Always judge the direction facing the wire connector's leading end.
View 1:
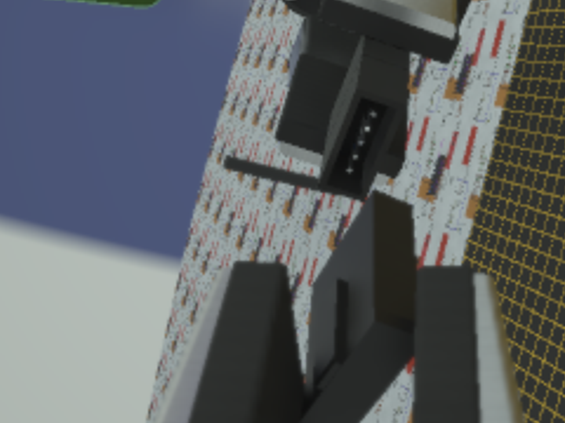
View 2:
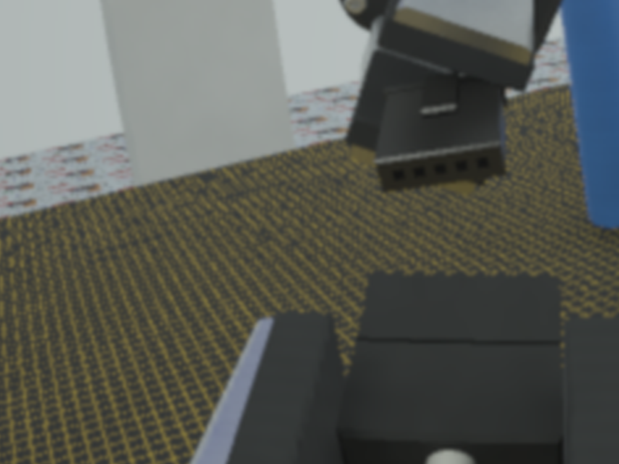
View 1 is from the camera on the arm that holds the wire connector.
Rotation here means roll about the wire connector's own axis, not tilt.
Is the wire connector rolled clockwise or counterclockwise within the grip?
counterclockwise
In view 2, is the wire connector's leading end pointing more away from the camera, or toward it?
toward
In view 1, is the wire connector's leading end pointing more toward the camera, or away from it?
away
